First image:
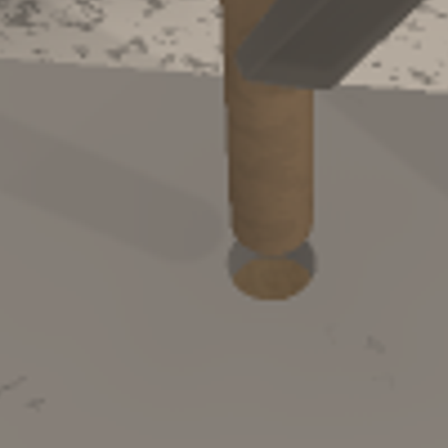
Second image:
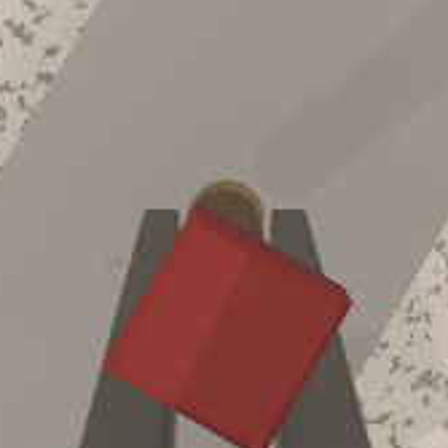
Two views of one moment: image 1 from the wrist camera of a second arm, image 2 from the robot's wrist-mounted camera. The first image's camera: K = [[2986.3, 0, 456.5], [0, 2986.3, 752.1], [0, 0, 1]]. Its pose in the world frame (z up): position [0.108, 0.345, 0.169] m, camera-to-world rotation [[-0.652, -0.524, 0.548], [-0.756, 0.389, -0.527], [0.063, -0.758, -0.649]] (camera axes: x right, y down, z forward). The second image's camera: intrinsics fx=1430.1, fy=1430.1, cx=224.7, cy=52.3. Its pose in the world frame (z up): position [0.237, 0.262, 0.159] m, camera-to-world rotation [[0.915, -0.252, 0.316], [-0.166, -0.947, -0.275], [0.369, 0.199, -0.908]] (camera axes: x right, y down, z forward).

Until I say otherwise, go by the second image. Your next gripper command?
It's lined up and straight, so slide it straight in.

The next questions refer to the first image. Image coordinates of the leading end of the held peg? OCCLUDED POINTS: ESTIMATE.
(271, 220)

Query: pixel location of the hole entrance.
(271, 263)

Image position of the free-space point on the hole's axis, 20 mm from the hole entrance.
(266, 119)

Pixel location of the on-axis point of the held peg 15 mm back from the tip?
(269, 108)

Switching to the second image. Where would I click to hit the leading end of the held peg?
(222, 225)

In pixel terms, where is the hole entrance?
(226, 218)

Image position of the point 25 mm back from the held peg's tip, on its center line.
(224, 262)

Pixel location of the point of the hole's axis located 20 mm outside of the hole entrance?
(226, 241)

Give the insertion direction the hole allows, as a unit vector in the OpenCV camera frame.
[0.00, 0.02, 1.00]

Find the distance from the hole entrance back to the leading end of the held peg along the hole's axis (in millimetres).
7

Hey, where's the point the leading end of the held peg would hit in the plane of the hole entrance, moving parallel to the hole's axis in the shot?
(223, 218)

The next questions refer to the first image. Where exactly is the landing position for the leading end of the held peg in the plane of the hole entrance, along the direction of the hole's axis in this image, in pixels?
(273, 265)
